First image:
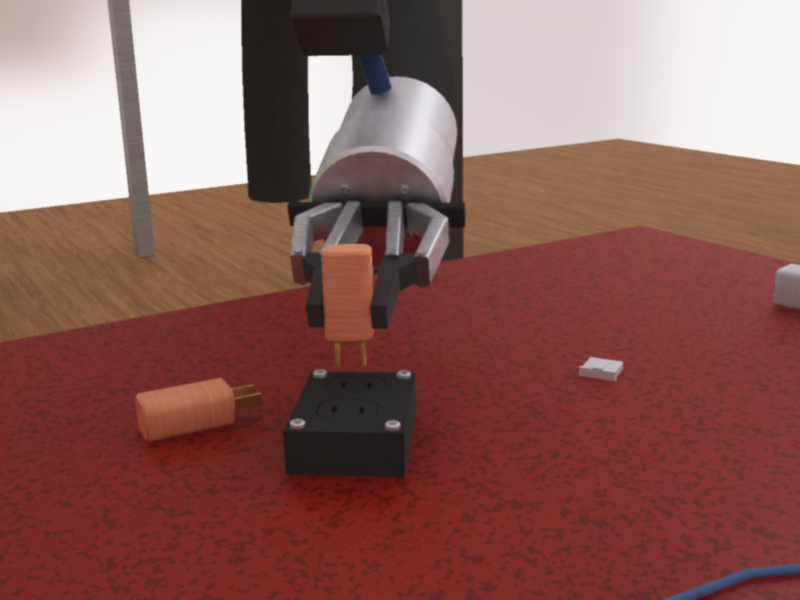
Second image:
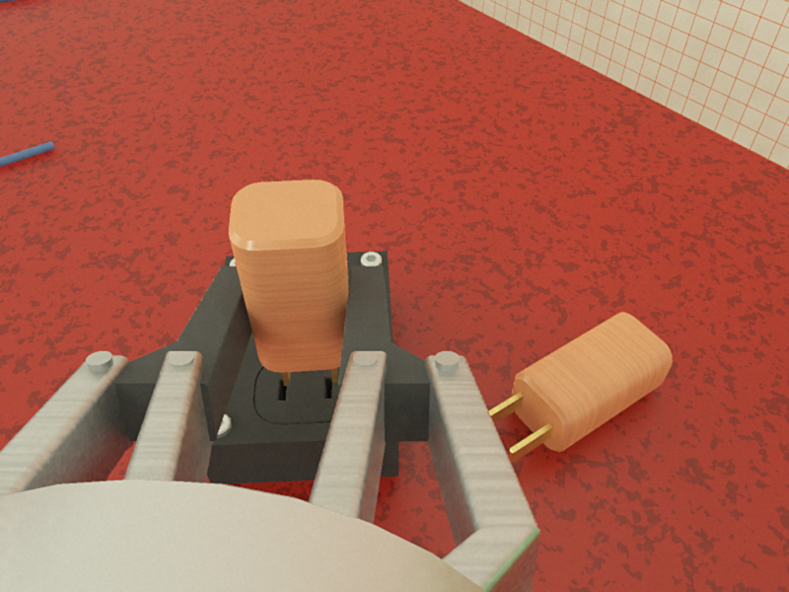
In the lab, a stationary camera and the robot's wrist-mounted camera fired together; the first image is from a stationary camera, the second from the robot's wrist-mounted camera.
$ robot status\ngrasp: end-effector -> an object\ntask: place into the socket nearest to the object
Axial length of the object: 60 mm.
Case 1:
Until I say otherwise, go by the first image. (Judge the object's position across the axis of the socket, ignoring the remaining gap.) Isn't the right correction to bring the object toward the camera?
Yes
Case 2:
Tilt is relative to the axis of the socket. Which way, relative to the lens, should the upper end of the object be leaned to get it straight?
Toward the lens
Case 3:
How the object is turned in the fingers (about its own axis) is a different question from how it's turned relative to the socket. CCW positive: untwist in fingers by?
-5°
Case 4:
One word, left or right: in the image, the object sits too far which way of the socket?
left
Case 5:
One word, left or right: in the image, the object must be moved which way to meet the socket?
right
